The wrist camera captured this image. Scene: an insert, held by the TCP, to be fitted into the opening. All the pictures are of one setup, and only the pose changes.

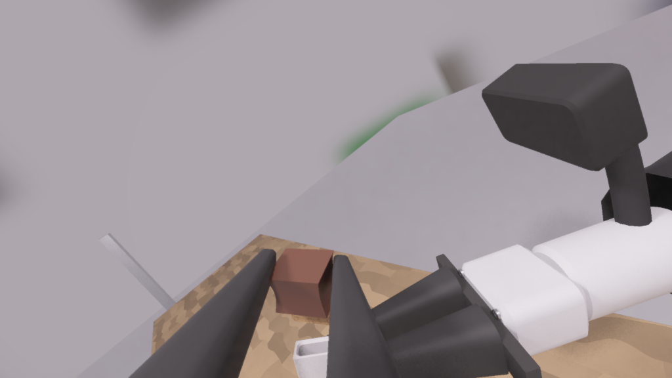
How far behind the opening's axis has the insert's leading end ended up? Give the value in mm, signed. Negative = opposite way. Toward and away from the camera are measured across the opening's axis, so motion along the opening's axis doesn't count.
2
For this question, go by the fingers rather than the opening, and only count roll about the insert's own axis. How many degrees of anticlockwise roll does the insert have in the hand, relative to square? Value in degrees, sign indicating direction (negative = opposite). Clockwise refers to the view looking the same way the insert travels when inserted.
-15
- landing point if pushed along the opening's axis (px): (321, 342)
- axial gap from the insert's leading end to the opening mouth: 16 mm

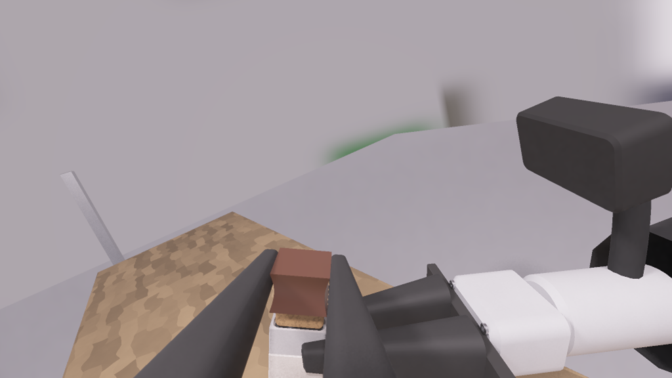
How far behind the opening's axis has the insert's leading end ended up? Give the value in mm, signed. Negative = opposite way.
0
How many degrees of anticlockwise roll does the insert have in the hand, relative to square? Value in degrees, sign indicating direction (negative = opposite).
0
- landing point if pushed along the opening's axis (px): (299, 322)
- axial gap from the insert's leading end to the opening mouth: 0 mm

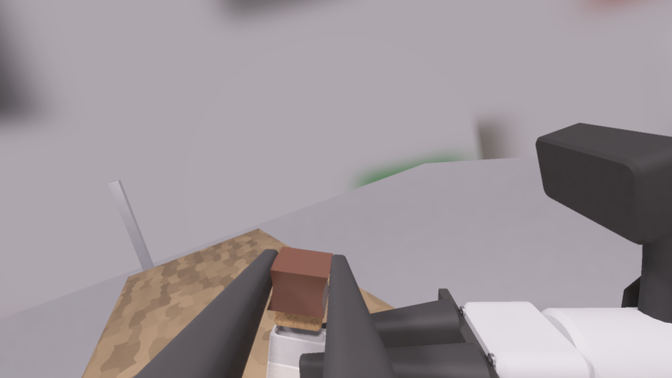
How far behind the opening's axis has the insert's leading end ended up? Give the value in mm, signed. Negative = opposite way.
0
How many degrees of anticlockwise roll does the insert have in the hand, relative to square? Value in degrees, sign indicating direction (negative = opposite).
-4
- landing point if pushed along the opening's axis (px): (297, 331)
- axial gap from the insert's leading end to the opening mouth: 5 mm

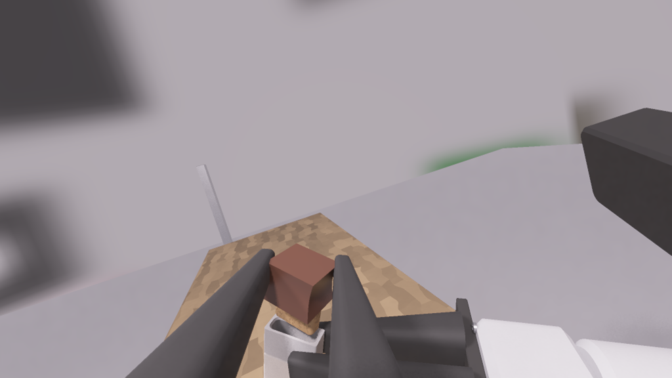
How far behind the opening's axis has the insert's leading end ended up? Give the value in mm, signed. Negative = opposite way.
2
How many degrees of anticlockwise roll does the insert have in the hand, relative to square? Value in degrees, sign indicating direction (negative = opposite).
-29
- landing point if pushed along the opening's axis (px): (296, 326)
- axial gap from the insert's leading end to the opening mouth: 3 mm

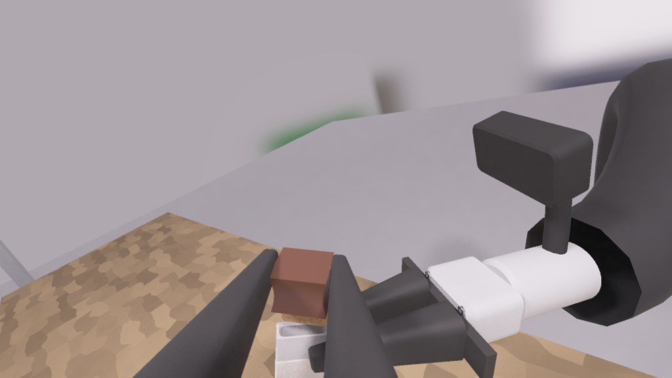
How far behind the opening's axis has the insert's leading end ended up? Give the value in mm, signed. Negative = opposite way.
-4
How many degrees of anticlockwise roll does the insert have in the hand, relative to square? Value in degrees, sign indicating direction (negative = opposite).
-7
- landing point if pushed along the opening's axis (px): (304, 334)
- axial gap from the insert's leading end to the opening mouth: 11 mm

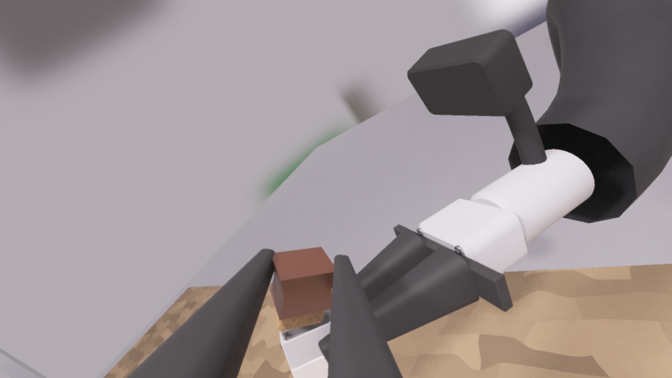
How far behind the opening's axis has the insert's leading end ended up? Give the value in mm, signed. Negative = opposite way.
0
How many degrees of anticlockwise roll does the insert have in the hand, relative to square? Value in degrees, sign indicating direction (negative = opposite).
23
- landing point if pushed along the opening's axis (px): (301, 328)
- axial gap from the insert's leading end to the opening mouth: 4 mm

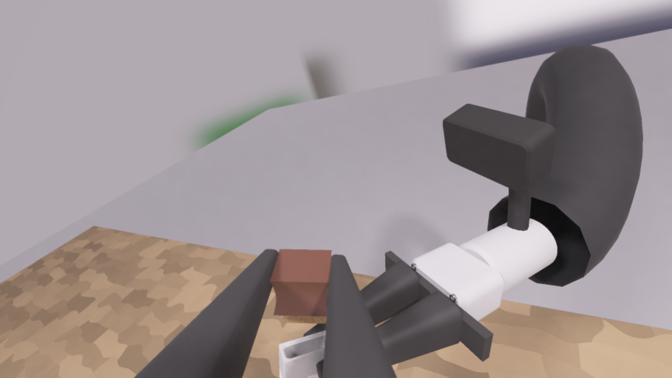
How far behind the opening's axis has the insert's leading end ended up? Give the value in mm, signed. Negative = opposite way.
4
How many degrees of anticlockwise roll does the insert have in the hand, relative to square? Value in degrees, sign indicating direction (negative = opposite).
0
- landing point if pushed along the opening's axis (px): (305, 339)
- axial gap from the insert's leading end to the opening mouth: 15 mm

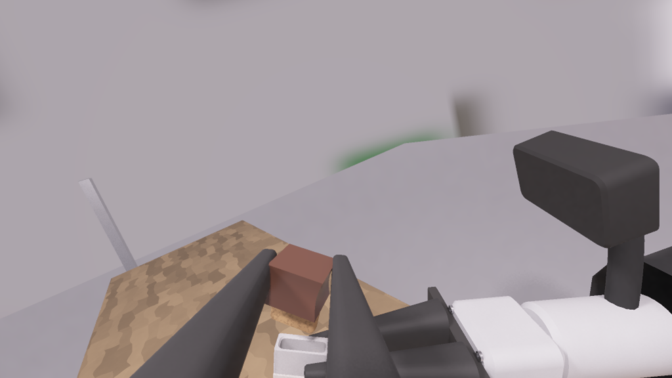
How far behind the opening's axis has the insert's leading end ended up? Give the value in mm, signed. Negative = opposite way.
-3
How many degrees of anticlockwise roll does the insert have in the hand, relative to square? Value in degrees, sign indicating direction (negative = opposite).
-15
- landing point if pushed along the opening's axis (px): (291, 349)
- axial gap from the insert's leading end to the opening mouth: 17 mm
